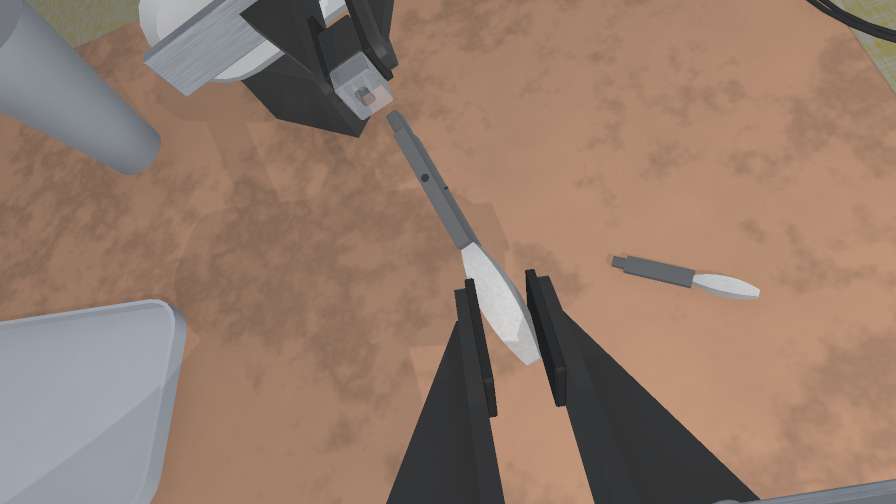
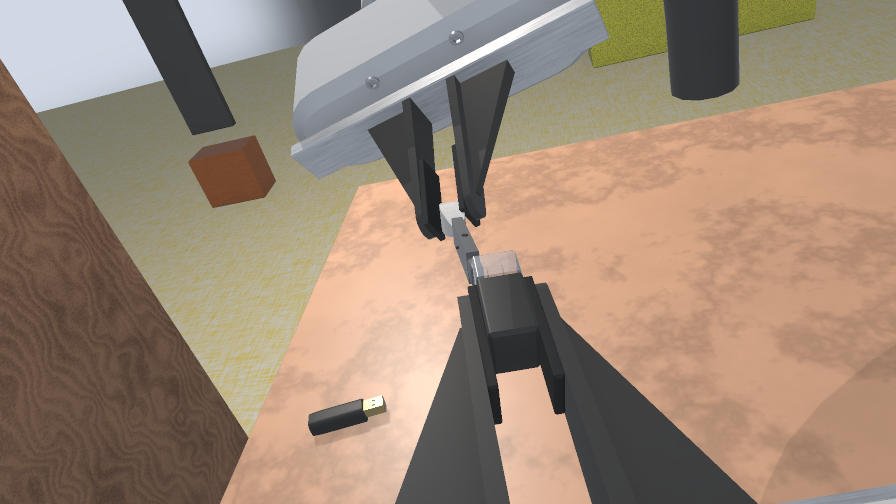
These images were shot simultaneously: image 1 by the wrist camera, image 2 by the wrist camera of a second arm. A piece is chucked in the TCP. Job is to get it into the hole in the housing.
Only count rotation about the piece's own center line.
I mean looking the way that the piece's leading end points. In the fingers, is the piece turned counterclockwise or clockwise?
counterclockwise
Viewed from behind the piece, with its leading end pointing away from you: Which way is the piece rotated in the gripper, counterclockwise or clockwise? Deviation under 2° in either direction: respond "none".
counterclockwise
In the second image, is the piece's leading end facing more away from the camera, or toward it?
toward
